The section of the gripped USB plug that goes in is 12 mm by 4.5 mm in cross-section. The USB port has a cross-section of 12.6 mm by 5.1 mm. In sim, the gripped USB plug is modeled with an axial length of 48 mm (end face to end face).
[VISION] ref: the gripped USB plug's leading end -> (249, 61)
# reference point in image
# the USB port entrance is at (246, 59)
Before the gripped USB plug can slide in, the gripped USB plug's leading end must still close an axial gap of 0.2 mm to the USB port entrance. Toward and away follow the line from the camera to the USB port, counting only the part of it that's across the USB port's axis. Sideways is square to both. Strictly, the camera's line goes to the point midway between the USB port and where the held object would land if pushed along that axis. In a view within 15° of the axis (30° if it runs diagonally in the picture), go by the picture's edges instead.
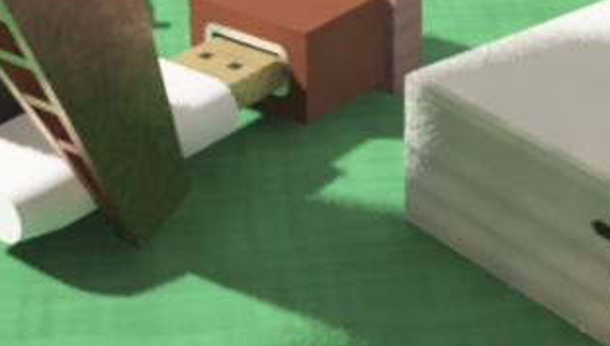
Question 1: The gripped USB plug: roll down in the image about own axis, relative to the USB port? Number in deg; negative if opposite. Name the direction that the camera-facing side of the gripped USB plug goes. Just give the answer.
-1
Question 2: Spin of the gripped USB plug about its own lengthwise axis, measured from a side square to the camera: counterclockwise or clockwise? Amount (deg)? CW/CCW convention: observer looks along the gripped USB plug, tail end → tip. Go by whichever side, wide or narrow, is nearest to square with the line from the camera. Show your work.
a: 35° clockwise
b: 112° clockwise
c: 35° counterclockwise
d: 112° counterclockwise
Across its tip, its midline runs from (248, 46) to (249, 76)
Square to the camera, that would run from (241, 46) to (256, 75)
So it's rolled about 35° clockwise
=> a
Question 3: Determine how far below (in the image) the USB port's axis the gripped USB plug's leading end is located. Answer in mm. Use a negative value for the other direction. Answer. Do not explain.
0.5
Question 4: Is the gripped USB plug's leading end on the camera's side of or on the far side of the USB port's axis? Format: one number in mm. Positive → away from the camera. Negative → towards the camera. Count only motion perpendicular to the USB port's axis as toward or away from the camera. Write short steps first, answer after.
Tip at (249, 61), USB port at (246, 59)
Gap along the axis ≈ 0.2 mm
Pushed straight in, it lands at (250, 60)
Its miss has a component of 2.7 px towards the camera
Scale that way ≈ 4.87 px/mm
Offset = 2.7 / 4.87 = 0.6 mm
=> -0.6
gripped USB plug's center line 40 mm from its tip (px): (25, 177)
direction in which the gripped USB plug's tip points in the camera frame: [0.64, -0.32, 0.69]
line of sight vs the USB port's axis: 48°
